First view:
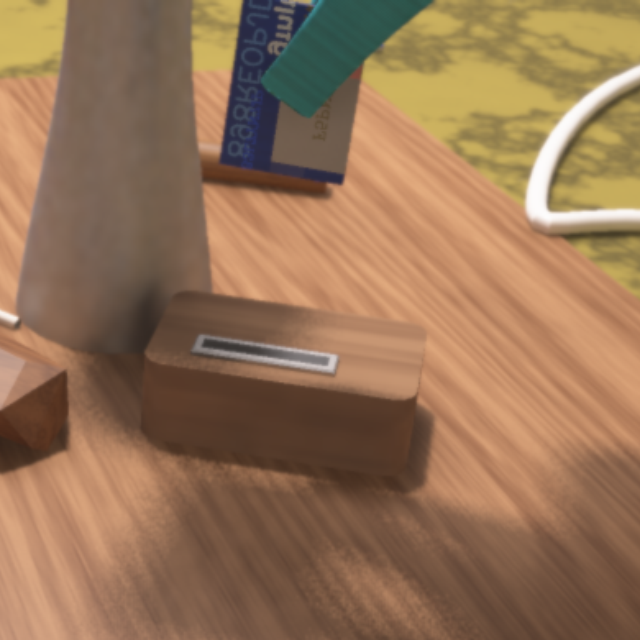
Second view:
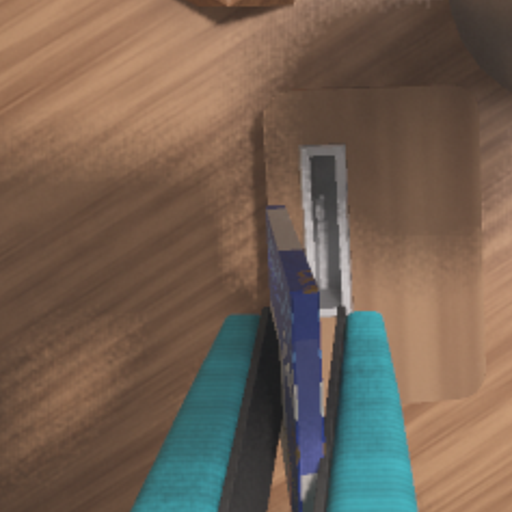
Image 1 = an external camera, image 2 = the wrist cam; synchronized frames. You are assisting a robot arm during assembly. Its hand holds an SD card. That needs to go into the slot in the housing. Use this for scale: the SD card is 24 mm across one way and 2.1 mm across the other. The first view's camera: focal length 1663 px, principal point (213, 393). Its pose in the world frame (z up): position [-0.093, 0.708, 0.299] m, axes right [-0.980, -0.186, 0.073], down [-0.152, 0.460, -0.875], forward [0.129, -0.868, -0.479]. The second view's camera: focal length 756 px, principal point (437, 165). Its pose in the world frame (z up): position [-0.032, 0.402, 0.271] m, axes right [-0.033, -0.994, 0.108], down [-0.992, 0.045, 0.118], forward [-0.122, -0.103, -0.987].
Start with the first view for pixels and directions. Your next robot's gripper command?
Swing the SD card's tail end 3° to the left and 9° nearer to the camera, pivoting on its leading end. Shift the SD card 3.8 mm further from the camera. Then guide it straight in.
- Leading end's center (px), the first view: (281, 174)
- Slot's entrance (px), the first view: (265, 352)
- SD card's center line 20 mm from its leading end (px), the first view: (297, 69)
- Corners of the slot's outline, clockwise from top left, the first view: (204, 338), (330, 357), (327, 366), (200, 347)
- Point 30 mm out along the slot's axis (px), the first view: (279, 215)
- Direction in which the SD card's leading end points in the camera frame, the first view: [-0.14, 0.93, 0.33]
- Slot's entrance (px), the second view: (326, 233)
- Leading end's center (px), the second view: (279, 307)
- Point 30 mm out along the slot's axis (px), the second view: (317, 281)
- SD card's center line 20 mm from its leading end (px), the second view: (296, 379)
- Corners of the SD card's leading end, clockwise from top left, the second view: (265, 205), (284, 204), (293, 403), (275, 406)
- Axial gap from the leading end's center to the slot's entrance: 40.1 mm
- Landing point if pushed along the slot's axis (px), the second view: (303, 234)
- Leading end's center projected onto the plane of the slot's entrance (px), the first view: (262, 360)
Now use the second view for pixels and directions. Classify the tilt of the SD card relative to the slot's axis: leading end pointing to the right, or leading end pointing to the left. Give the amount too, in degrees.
10° left
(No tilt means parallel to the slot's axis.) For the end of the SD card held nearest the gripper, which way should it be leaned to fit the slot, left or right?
left
